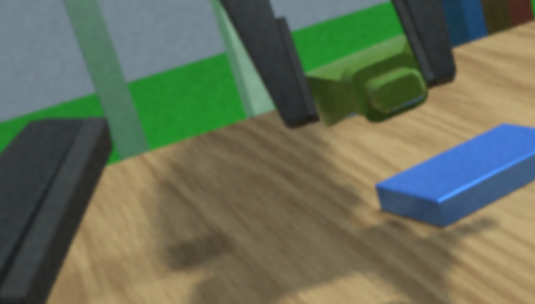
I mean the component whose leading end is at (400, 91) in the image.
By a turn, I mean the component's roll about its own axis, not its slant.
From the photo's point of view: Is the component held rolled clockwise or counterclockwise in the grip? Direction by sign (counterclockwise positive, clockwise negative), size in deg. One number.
6

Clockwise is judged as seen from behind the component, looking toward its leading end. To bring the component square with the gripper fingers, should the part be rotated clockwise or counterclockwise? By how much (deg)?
6 deg counterclockwise

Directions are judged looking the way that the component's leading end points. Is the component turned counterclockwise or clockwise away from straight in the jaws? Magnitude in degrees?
6 deg clockwise
